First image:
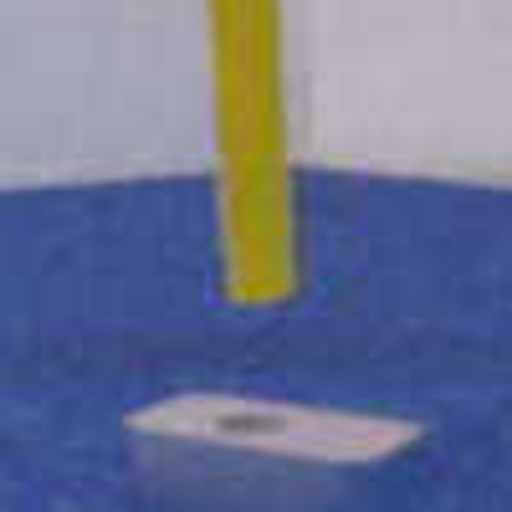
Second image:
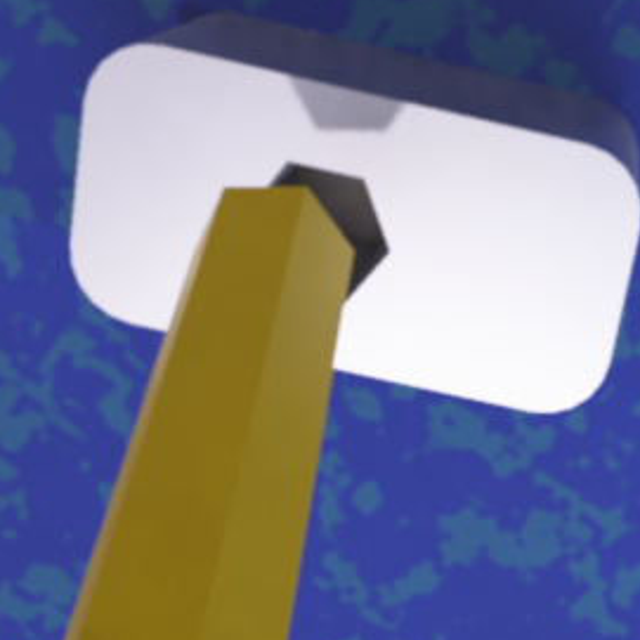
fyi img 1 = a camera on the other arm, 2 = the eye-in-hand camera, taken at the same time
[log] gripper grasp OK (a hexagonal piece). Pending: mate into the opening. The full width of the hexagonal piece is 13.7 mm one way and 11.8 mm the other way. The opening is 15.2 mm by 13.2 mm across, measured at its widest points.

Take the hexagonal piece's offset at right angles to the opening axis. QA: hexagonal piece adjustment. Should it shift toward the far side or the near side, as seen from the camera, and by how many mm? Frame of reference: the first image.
Near side, 4 mm

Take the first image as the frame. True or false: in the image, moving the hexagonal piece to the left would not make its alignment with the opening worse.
True

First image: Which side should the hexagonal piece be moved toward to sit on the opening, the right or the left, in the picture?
left

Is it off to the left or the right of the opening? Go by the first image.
right

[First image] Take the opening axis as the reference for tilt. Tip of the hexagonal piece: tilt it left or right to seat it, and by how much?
Left by 2°

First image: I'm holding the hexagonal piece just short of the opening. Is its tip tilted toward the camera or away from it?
Away from the camera.

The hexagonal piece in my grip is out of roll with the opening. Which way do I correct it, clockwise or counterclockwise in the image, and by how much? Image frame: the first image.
Clockwise, by 13°.

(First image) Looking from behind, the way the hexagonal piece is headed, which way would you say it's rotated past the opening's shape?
Counterclockwise.
